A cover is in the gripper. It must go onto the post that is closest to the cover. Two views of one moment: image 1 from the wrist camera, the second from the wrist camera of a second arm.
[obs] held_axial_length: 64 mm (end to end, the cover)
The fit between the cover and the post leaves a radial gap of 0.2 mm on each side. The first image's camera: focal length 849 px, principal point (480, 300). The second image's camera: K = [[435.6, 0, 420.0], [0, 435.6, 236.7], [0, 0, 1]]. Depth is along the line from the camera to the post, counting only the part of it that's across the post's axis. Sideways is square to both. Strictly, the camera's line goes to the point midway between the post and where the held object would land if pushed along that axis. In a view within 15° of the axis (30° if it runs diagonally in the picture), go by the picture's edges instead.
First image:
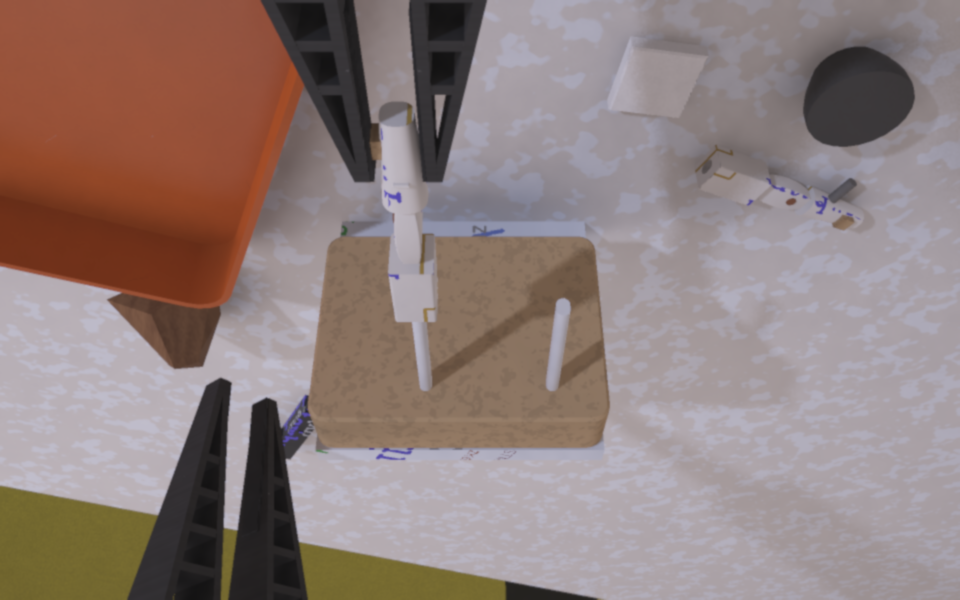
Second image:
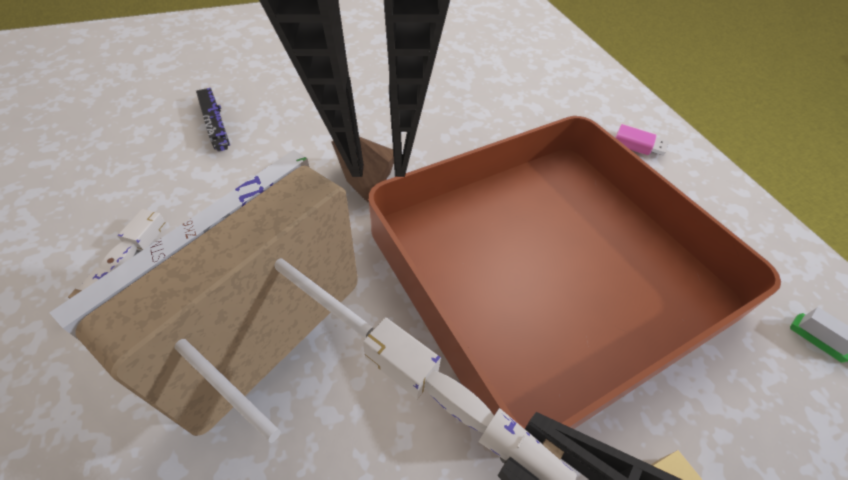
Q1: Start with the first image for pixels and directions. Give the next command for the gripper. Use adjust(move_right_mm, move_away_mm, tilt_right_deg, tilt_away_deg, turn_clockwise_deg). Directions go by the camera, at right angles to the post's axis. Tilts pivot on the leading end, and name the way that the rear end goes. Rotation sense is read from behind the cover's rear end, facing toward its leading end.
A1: adjust(0.0, 0.0, 0, 0, 0)
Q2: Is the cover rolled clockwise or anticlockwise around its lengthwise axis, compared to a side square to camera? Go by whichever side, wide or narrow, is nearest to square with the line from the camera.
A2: Clockwise
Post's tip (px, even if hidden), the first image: (417, 306)
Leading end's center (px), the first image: (417, 302)
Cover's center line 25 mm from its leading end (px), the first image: (410, 241)
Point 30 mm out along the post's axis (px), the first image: (409, 232)
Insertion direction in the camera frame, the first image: [0.00, 0.56, 0.83]
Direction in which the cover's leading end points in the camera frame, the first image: [0.00, 0.56, 0.83]
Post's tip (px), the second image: (369, 333)
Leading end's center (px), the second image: (374, 337)
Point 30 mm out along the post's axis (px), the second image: (451, 395)
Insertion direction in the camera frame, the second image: [-0.79, -0.50, 0.35]
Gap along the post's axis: 2 mm
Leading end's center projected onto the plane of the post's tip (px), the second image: (369, 333)
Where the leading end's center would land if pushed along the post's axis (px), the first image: (417, 306)
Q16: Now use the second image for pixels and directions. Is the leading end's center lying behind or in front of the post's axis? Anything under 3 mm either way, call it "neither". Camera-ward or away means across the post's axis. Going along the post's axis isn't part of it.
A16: neither
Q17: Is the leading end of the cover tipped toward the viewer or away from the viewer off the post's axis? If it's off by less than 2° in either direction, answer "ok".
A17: ok
